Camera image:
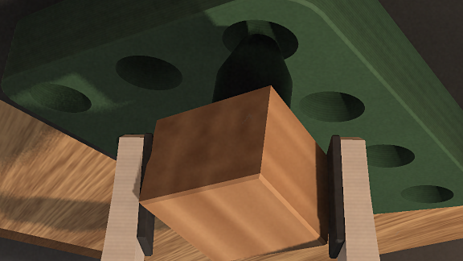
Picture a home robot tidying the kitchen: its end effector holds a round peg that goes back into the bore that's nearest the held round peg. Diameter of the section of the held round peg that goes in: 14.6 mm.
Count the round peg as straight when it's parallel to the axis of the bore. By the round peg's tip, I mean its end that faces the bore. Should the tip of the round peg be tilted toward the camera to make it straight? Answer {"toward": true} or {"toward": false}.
{"toward": true}
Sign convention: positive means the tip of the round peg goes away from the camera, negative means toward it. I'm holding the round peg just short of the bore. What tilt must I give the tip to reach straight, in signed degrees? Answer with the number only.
-11.8
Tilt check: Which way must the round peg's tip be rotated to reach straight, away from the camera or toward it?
The tip must be rotated 11.8° toward the camera.
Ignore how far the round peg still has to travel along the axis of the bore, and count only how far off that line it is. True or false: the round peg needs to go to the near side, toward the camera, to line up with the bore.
False
